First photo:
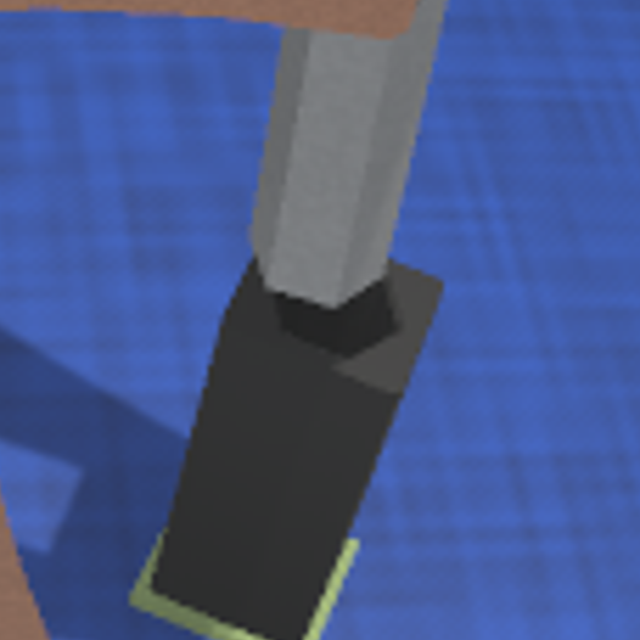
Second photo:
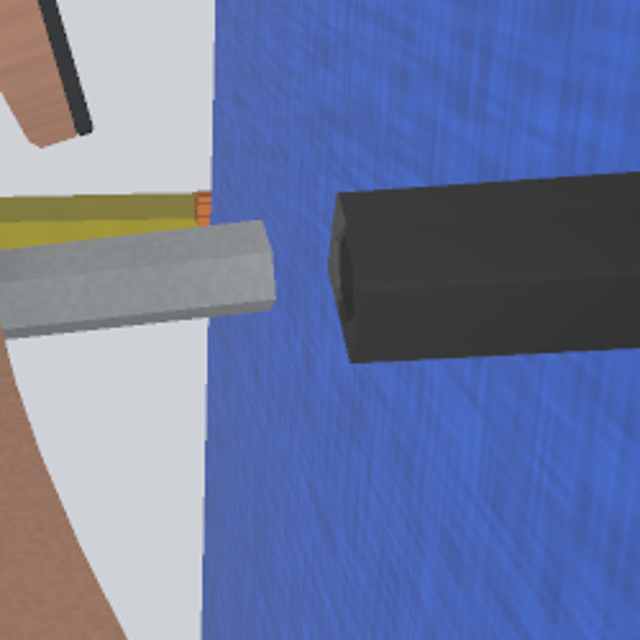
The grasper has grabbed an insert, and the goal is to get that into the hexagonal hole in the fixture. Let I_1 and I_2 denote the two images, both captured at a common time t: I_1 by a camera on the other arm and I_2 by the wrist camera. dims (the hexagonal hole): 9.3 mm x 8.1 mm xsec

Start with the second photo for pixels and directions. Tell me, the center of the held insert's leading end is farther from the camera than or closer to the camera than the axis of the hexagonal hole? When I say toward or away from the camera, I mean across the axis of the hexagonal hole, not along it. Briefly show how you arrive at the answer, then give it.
The second photo: tip at (265, 265), hexagonal hole at (343, 277)
The first photo: tip at (315, 256), hexagonal hole at (335, 301)
Let g be the gap along the axis, d the offset away from the second photo's camera, and s the offset downward in the second photo
s ≈ -1.7 mm
In the second photo it looks 6.9 mm out along the axis: 0.98 g + 0.19 d = 6.9
In the first photo it looks -2.1 mm across the axis (right is positive): 0.72 d - 0.69 s = -2.1
Solving: g = 7.9 mm, d = -4.5 mm
Answer: Closer
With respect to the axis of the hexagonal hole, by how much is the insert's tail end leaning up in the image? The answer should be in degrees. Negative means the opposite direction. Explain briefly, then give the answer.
Tip at (265, 265)
20 mm back along its center line: (55, 289)
If it were straight, that would be at (54, 278)
The difference has a component of 10.5 px down in the image
At about 10.4 px/mm, that's 10.5 / 10.4 = 1.0 mm
Its tail end leans asin(1.0 / 20) = 3° that way, so its tip points up in the image
Answer: -3
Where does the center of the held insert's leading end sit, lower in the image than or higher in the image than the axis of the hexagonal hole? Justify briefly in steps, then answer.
Tip at (265, 265), hexagonal hole at (343, 277)
Gap along the axis ≈ 7.9 mm
Pushed straight in, it lands at (351, 260)
Its miss has a component of 17.4 px up in the image
Scale that way ≈ 10.47 px/mm
Offset = 17.4 / 10.47 = 1.7 mm
Answer: Higher
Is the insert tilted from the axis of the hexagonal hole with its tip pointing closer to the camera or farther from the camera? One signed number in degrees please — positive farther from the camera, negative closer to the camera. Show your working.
If it were straight, the insert would be seen about 83° from end-on
It's seen about 80° from end-on
Its tail end leans 83 - 80 = 3° closer to the camera, so its tip points farther from the camera
Answer: 3
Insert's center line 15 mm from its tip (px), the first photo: (351, 79)
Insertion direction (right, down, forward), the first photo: [-0.08, 0.59, 0.80]
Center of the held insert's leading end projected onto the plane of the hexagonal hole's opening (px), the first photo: (291, 336)
